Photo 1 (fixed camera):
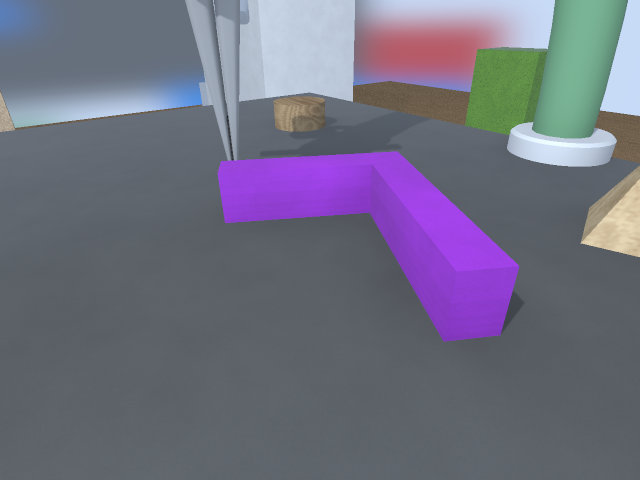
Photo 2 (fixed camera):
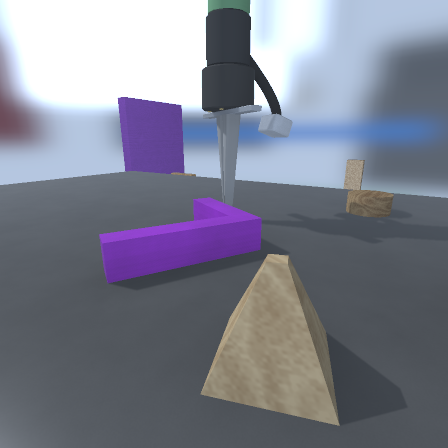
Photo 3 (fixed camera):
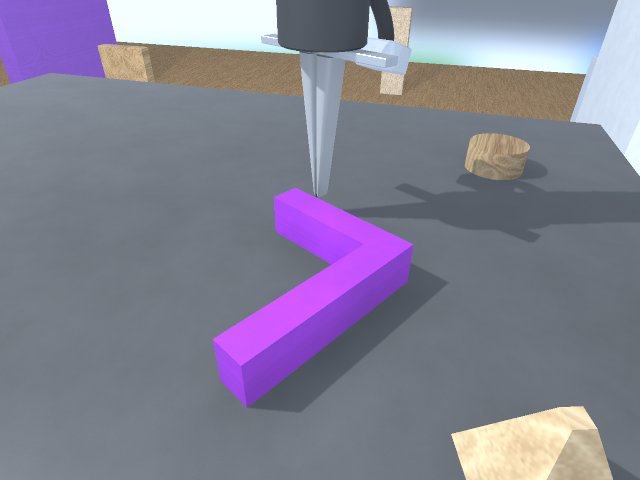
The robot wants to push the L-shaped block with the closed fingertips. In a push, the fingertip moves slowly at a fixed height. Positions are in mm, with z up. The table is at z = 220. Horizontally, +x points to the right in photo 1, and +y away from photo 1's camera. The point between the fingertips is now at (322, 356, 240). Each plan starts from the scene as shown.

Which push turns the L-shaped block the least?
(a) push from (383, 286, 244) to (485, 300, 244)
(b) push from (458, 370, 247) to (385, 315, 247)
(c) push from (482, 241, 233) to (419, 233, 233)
(a)

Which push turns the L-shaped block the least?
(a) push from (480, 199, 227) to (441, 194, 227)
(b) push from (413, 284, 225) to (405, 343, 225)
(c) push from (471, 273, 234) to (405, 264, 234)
(b)

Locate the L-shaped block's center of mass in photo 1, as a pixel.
(362, 206)

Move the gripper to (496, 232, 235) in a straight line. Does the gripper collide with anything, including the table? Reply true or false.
true

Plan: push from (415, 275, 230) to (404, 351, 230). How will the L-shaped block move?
It slides along with almost no turn.

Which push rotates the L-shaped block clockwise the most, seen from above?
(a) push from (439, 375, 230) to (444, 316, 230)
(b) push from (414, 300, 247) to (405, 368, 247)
(a)

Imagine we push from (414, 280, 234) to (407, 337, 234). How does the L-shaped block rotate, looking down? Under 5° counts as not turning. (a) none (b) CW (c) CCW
a

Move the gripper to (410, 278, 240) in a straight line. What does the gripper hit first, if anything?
The L-shaped block

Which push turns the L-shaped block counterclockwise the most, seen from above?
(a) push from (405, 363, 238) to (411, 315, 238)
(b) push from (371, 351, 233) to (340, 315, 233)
(b)

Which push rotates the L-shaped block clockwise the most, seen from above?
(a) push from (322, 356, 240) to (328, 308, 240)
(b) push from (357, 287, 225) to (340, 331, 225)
(b)

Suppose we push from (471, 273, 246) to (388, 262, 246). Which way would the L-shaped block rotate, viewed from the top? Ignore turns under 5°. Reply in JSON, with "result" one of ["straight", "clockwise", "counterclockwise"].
{"result": "clockwise"}
